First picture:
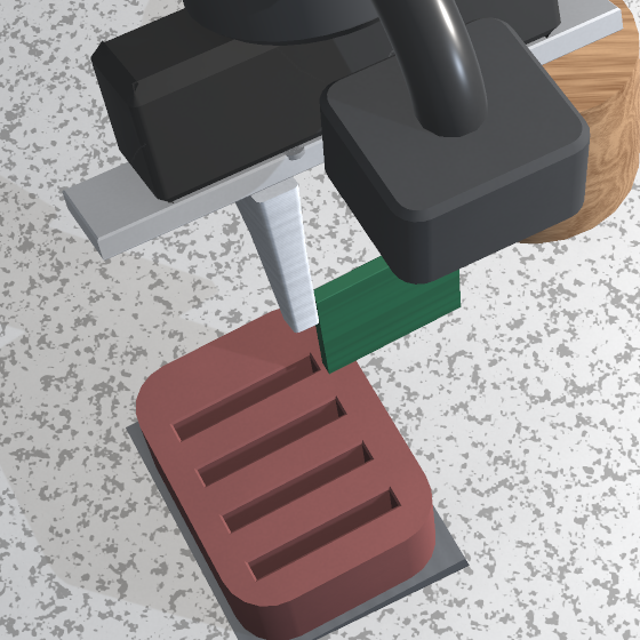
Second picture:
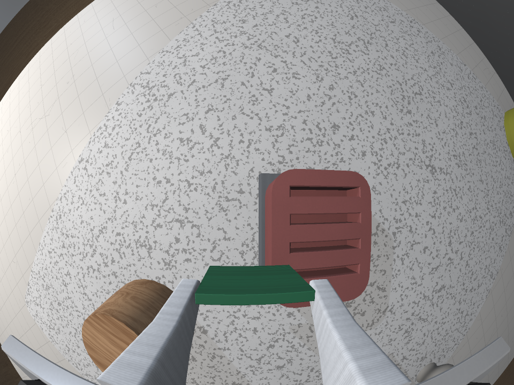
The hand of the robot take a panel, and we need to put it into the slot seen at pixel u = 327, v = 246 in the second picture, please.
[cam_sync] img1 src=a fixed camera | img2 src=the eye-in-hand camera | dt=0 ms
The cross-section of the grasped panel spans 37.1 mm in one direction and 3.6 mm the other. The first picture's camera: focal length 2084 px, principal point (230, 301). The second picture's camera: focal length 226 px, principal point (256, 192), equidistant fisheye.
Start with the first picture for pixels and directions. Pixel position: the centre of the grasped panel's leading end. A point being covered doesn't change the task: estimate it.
(391, 335)
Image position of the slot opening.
(270, 441)
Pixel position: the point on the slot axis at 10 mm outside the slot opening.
(266, 424)
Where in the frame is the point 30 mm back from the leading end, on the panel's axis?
(385, 278)
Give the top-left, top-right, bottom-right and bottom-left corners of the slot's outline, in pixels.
(196, 469), (335, 398), (344, 413), (205, 485)
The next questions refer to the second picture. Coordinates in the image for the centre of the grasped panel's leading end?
(249, 269)
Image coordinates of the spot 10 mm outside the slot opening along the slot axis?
(335, 249)
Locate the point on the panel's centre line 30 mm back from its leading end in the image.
(254, 290)
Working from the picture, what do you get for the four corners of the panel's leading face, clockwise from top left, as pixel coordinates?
(209, 265), (289, 264), (288, 271), (210, 273)
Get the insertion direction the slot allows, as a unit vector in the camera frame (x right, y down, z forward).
[-0.08, 0.09, 0.99]
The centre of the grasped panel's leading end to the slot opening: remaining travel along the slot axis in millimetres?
2 mm
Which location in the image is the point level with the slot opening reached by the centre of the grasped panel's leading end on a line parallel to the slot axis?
(249, 268)
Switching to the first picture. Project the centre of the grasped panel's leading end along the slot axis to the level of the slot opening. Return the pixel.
(392, 339)
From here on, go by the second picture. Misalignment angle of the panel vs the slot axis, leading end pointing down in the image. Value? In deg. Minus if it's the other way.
0.0
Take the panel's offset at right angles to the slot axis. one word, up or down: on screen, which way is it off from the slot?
down
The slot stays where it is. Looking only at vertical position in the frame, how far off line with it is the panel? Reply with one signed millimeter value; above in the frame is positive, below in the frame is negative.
-9 mm
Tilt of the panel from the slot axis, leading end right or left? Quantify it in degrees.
Right, 0.2°
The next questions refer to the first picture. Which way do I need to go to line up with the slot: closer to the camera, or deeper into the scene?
Closer to the camera.
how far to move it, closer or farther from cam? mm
closer, 21 mm
